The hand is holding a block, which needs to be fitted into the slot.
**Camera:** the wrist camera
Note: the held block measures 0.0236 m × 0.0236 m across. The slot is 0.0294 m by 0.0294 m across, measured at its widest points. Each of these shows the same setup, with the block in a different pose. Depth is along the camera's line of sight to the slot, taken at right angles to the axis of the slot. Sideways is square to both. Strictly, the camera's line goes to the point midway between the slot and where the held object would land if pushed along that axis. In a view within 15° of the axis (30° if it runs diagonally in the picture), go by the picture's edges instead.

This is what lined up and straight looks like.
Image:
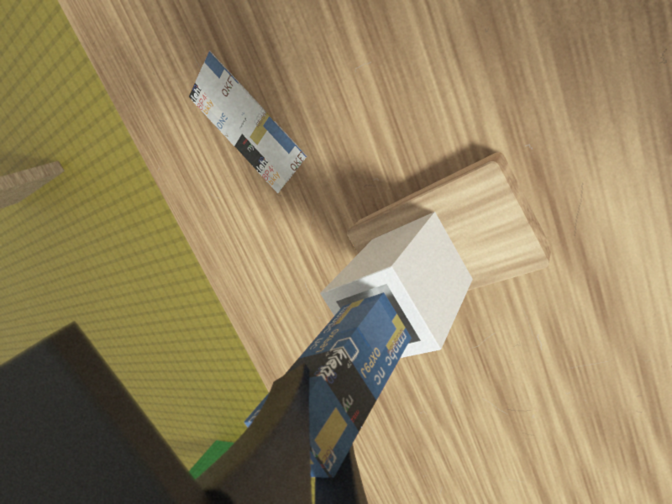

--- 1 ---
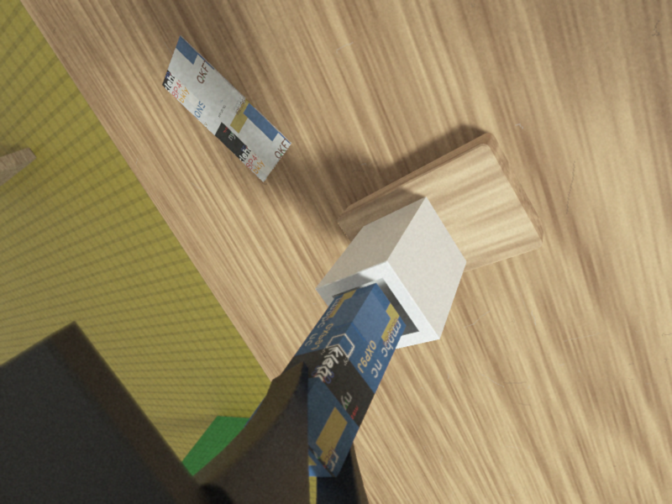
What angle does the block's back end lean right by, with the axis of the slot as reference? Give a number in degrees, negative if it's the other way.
0
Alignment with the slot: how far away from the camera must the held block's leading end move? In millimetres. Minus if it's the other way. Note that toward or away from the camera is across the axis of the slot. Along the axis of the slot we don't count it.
+1.0
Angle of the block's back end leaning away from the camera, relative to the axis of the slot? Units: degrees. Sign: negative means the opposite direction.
0
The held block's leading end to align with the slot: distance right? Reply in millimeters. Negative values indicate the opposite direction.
+2.2
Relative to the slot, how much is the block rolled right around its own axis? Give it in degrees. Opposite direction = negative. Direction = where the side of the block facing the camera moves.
0

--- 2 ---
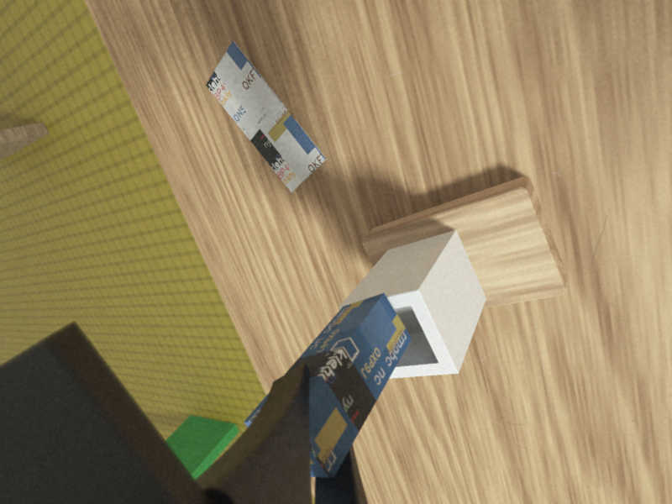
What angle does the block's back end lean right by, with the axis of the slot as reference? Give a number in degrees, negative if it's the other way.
0
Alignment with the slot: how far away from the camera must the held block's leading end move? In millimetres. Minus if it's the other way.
+3.1
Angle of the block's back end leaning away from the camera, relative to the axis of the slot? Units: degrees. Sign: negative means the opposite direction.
0
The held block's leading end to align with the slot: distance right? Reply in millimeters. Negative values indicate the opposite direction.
+11.0
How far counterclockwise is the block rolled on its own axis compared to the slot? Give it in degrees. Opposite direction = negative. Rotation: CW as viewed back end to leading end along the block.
+5

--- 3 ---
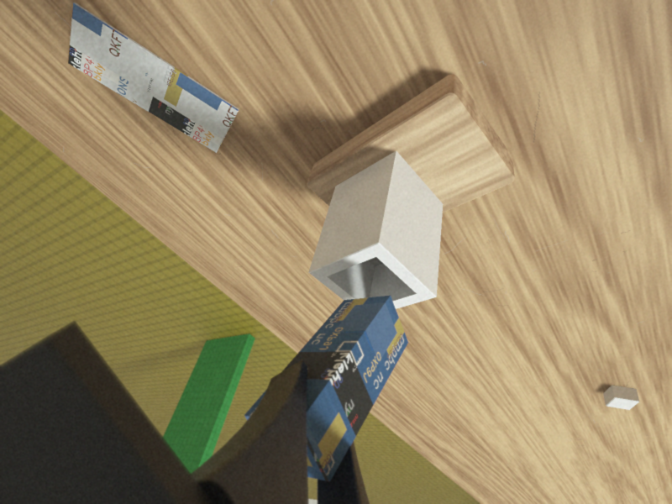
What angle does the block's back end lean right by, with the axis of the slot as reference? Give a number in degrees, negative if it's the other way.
-17
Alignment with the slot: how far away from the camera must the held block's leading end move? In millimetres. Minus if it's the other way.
-4.6
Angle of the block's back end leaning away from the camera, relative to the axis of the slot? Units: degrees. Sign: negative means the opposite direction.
-19
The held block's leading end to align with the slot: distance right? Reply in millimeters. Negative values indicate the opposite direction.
-4.8
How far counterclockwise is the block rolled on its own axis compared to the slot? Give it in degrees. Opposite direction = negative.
-12

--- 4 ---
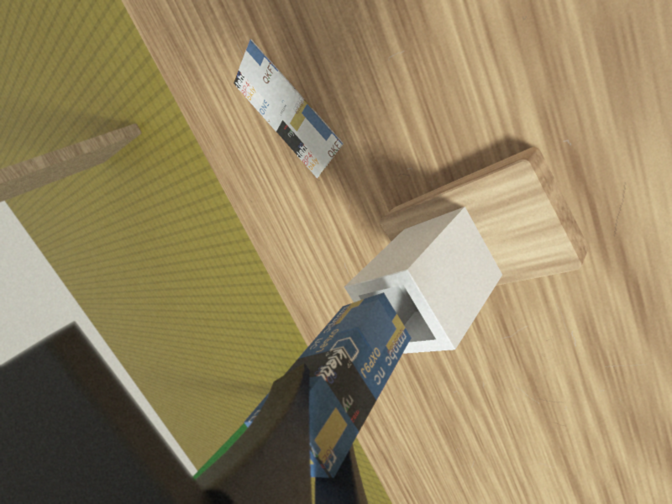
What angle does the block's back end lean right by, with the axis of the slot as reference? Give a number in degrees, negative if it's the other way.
+4
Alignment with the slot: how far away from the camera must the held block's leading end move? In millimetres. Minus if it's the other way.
+3.0
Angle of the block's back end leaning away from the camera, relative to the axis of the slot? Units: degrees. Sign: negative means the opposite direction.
-10
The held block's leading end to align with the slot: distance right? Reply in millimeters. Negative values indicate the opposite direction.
+5.2
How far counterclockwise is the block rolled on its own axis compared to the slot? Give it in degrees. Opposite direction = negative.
0

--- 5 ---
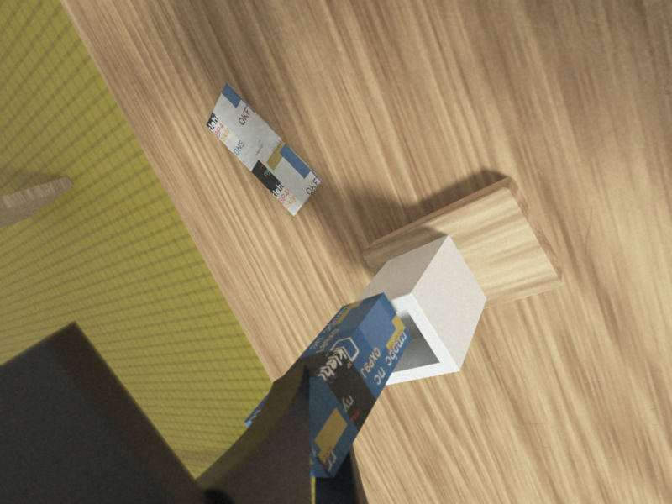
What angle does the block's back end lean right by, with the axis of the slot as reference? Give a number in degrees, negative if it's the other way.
0
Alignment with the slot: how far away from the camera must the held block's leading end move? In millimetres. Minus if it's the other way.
+10.1
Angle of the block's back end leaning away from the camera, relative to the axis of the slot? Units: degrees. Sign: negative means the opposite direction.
0
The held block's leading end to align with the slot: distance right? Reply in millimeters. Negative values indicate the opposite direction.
+12.9
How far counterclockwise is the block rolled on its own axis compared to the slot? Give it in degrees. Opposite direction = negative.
-2

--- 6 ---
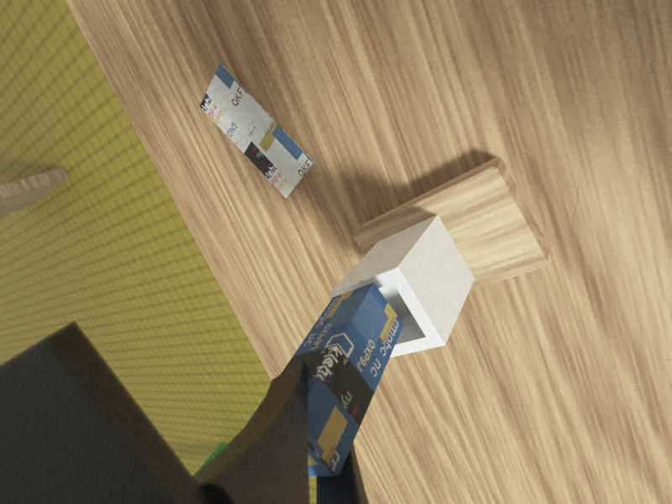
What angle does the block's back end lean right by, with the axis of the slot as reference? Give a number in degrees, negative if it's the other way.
+6
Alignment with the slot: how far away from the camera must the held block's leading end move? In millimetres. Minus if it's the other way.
+7.6
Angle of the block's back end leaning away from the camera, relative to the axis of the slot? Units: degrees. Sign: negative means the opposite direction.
+2
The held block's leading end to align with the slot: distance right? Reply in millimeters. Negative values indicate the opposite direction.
+8.0
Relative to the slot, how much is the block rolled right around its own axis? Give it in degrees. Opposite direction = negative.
+1
